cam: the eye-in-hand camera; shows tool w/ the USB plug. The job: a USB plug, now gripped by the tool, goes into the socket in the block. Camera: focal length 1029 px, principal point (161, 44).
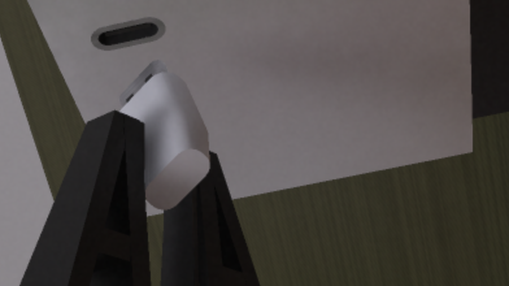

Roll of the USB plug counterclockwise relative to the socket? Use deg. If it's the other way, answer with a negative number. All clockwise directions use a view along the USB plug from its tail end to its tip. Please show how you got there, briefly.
Across its tip, its midline runs from (122, 104) to (162, 61)
Matched to the socket, that would run from (113, 92) to (171, 73)
So it's rolled about 31° counterclockwise
Final answer: +31
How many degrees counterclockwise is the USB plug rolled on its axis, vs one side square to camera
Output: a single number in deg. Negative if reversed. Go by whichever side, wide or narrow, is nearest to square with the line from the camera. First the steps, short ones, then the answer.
Across its tip, its midline runs from (122, 104) to (162, 61)
Square to the camera, that would run from (113, 93) to (170, 72)
So it's rolled about 29° counterclockwise
Final answer: +29
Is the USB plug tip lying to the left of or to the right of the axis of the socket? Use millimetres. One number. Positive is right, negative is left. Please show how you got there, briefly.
Tip at (142, 83), socket at (128, 34)
Gap along the axis ≈ 9.6 mm
Pushed straight in, it lands at (138, 32)
Its miss has a component of 10.1 px right
Scale that way ≈ 7.07 px/mm
Offset = 10.1 / 7.07 = 1.4 mm
Final answer: +1.4
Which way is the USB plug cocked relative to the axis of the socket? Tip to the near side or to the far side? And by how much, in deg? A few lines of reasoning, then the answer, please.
If it were straight, the USB plug would be seen about 49° from end-on
It's seen about 26° from end-on
Its tail end leans 49 - 26 = 23° to the near side, so its tip points to the far side
Final answer: 23 degrees to the far side
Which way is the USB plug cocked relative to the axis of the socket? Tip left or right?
Left
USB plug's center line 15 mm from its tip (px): (161, 134)
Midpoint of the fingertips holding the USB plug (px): (154, 138)
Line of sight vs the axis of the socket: 46 degrees
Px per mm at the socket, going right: 7.1
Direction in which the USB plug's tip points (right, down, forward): [-0.17, -0.38, 0.91]
